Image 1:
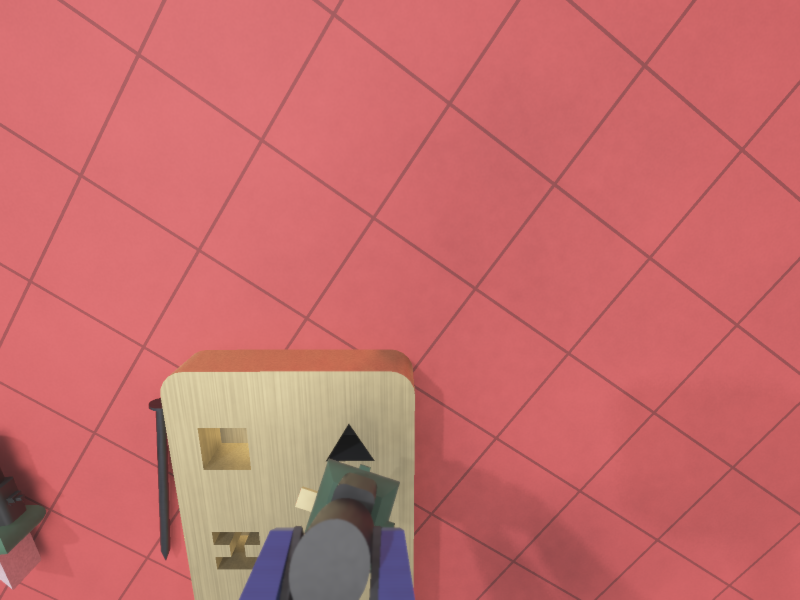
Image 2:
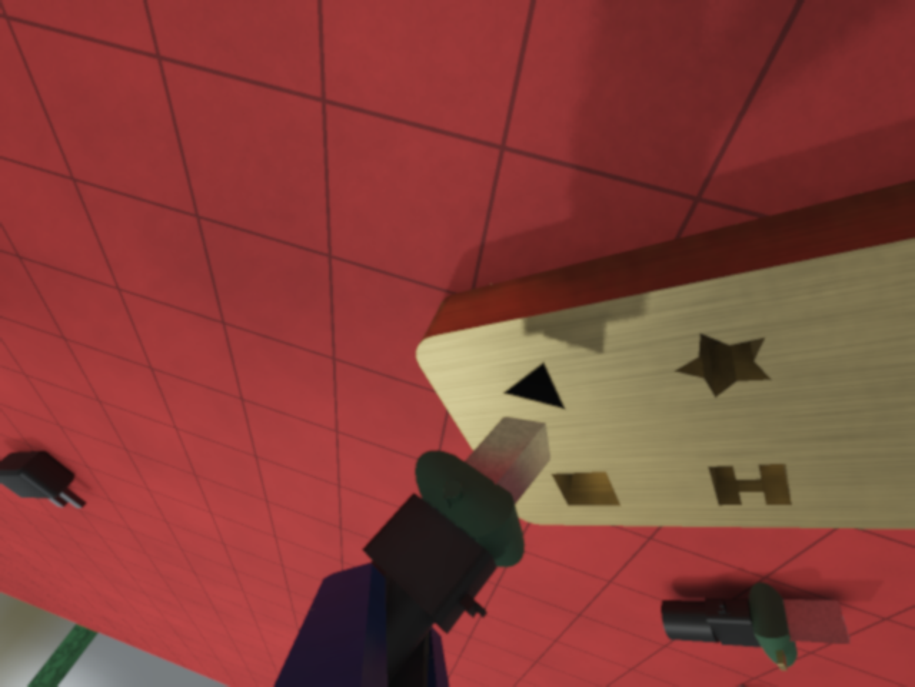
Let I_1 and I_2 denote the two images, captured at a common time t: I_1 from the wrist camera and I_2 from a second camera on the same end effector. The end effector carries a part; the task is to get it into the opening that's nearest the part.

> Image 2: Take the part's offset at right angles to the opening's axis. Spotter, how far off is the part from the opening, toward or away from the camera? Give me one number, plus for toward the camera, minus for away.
+5.3 mm
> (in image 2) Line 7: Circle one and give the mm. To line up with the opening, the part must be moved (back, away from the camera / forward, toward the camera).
Back, away from the camera, 5.3 mm
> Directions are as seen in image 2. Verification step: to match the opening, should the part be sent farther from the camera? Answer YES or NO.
YES
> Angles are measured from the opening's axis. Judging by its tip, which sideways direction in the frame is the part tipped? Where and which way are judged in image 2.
Right
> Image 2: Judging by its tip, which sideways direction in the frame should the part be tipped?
Left
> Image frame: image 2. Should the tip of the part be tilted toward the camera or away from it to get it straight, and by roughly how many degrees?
Away from the camera, 14°
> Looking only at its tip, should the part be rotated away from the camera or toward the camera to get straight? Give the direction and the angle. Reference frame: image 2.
Away from the camera, 14°
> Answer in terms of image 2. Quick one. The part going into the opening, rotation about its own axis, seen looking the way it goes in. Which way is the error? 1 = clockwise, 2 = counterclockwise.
1
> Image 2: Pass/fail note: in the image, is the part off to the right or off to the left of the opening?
Off to the right
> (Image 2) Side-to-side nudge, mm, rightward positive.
-1.5 mm
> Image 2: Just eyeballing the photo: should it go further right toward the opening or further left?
It should go further left.
